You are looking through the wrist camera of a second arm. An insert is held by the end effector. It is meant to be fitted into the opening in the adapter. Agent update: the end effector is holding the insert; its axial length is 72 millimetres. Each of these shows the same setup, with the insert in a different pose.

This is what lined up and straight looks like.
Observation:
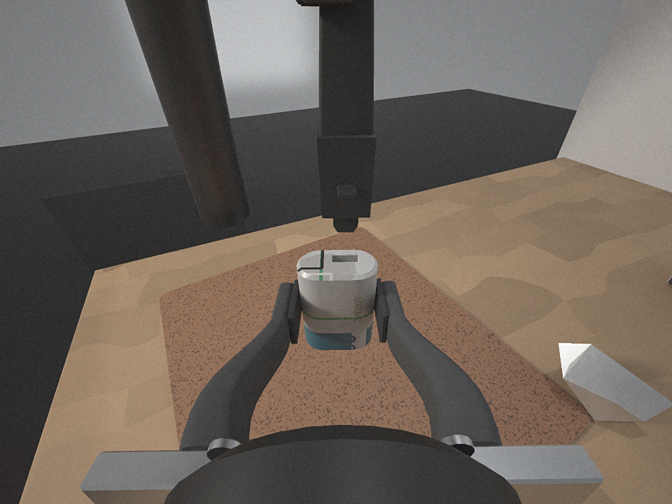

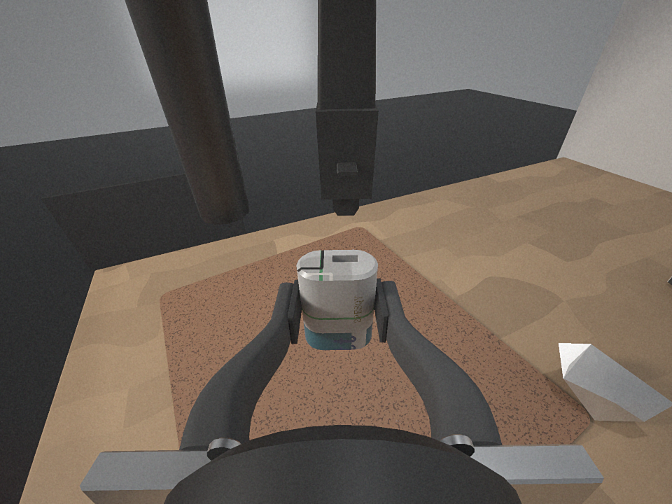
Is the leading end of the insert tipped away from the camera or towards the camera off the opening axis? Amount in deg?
0°
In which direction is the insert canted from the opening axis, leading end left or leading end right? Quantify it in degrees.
0°
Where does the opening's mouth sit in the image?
[345, 258]
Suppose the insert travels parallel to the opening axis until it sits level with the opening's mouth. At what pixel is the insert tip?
[345, 258]

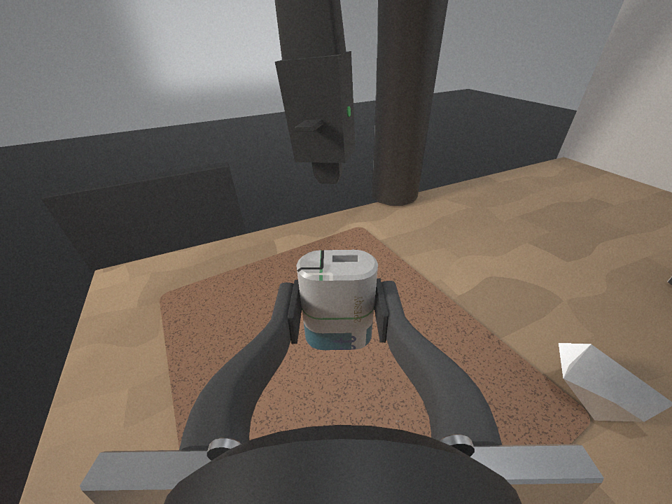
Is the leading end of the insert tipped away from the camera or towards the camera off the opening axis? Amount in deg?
1° towards
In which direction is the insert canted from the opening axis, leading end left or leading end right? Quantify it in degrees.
5° right
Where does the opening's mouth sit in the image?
[345, 258]
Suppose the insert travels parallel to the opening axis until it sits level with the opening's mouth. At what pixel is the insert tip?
[331, 258]

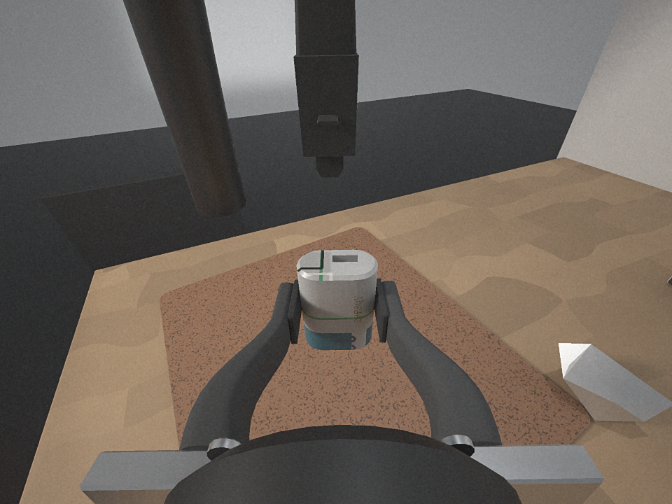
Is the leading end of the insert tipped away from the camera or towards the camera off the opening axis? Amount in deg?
0°
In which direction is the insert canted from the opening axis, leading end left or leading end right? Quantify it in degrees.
0°
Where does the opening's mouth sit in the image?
[345, 258]
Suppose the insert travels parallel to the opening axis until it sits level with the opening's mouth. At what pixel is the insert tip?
[332, 250]

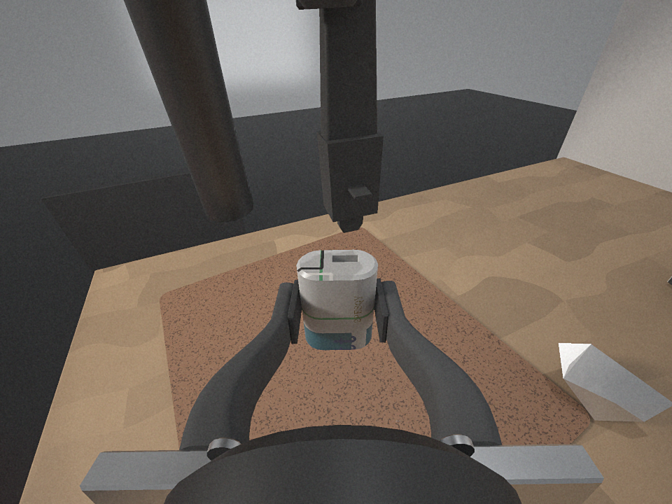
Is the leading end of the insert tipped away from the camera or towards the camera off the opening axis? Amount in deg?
2° away
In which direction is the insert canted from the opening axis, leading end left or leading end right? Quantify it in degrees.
1° right
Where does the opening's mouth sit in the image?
[345, 258]
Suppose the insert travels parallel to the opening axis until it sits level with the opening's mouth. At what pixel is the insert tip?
[349, 256]

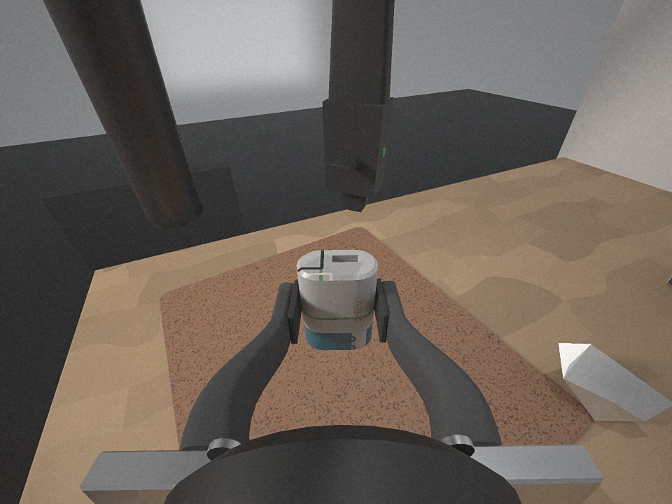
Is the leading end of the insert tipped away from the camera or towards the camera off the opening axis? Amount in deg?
2° away
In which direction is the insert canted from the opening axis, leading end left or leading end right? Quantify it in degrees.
1° left
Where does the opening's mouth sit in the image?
[345, 258]
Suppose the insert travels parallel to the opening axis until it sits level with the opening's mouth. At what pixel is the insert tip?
[352, 258]

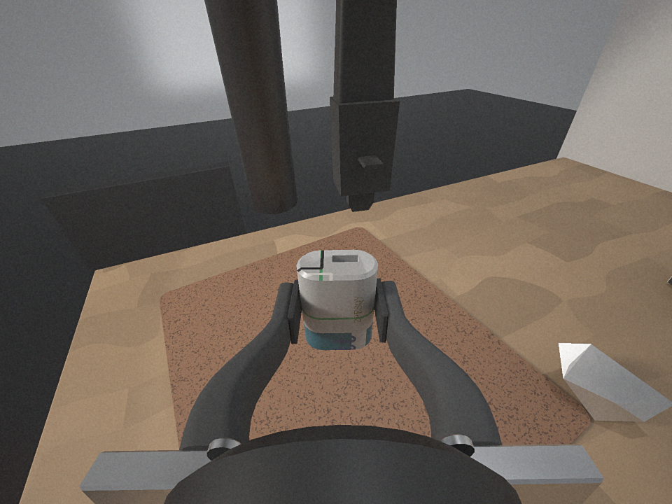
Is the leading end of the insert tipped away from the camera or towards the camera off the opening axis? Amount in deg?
0°
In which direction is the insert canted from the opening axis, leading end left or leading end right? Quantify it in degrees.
0°
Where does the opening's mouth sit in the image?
[345, 258]
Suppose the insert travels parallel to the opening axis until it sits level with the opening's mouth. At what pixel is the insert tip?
[358, 258]

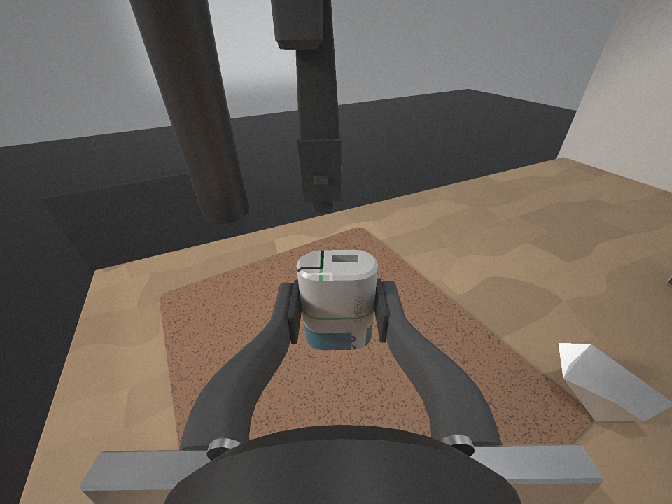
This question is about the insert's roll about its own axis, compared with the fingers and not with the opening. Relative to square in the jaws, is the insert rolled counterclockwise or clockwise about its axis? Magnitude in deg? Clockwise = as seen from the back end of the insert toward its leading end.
0°
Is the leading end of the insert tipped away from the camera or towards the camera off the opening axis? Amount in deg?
3° away
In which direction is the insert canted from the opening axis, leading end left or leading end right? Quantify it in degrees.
0°
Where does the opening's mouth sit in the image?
[345, 258]
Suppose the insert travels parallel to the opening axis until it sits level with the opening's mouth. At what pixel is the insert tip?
[324, 217]
